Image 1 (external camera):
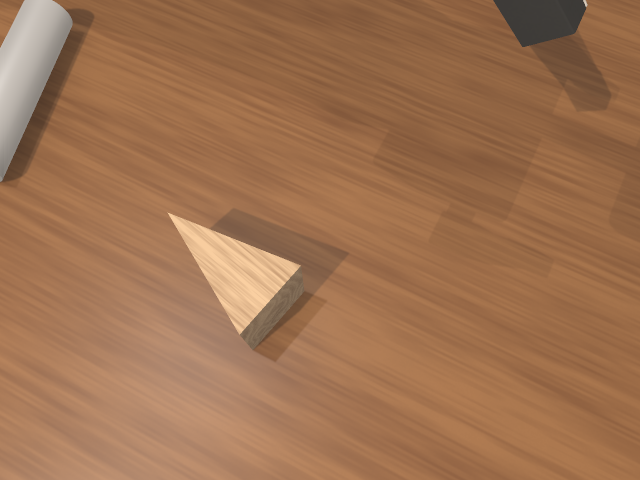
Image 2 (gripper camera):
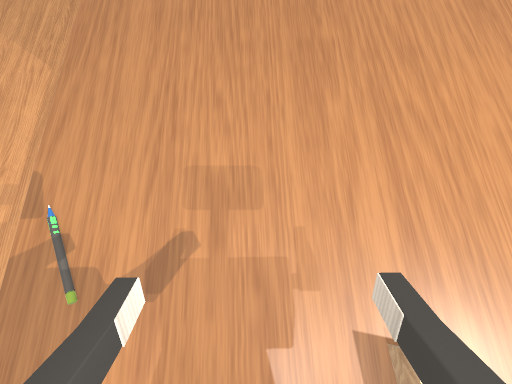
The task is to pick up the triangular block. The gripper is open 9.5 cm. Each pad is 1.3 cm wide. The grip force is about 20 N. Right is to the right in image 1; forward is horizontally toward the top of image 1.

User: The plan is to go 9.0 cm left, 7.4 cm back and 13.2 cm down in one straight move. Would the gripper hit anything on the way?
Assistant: Yes
